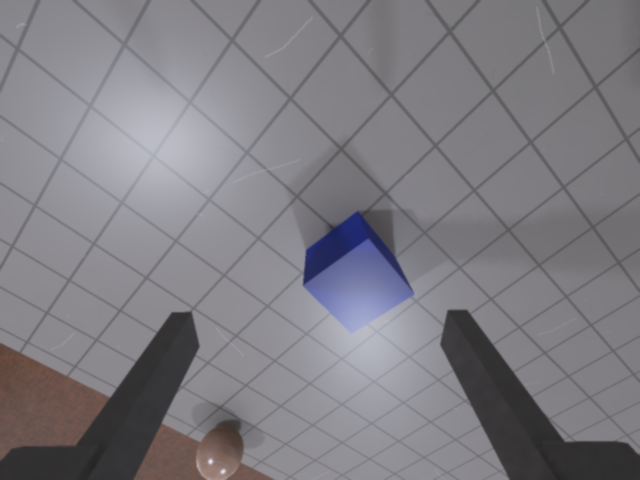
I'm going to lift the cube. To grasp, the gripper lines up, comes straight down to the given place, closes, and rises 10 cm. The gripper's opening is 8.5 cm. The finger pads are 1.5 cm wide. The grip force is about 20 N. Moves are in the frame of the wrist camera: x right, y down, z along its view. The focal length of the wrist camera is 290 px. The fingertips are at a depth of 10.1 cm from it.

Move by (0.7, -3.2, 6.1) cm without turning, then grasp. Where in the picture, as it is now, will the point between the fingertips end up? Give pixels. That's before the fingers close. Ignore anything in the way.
(332, 236)

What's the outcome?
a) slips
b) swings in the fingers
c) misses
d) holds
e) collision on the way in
a
